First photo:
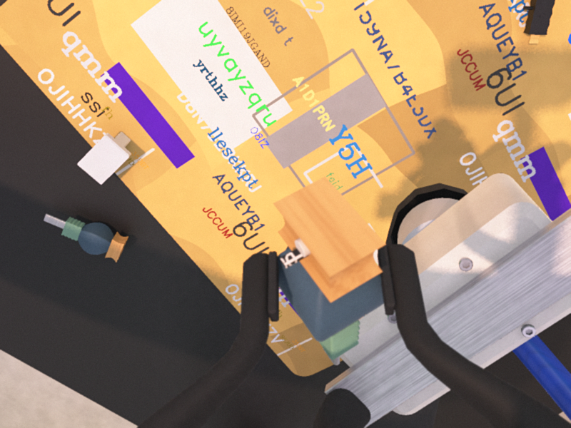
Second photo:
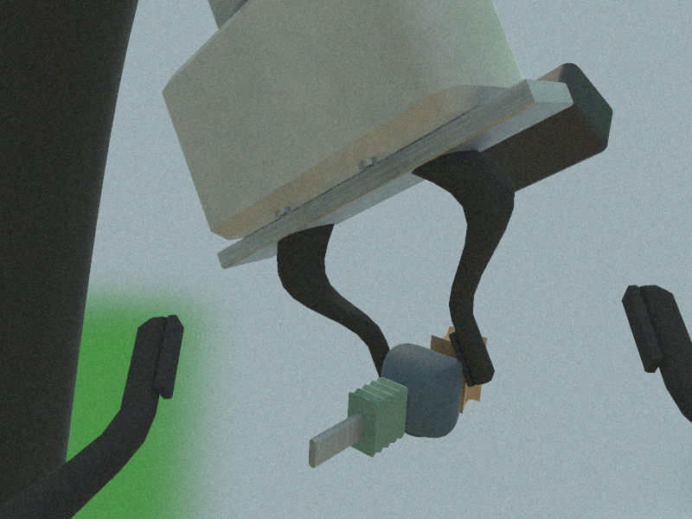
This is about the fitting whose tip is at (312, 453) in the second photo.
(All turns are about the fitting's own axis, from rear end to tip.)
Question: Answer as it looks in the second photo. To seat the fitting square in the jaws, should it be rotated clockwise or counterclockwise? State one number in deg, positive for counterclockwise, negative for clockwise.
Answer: +30
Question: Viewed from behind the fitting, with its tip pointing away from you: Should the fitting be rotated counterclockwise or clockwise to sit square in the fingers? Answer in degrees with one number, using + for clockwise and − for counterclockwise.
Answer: +30
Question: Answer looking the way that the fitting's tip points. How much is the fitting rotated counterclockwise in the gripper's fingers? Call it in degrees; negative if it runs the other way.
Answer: +30
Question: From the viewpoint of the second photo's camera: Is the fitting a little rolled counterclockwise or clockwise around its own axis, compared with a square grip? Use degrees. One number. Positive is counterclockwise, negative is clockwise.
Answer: -30
